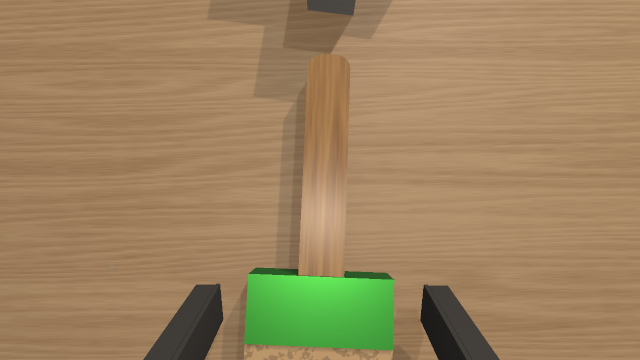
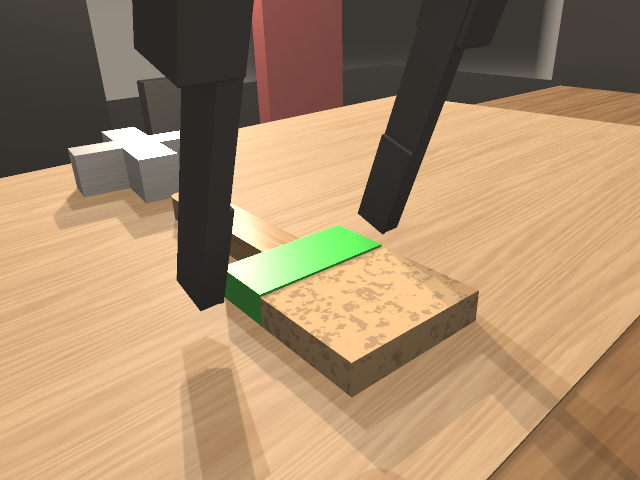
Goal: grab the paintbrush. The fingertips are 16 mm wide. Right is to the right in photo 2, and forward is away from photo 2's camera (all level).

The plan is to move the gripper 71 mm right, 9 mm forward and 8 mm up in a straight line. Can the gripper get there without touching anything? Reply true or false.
false
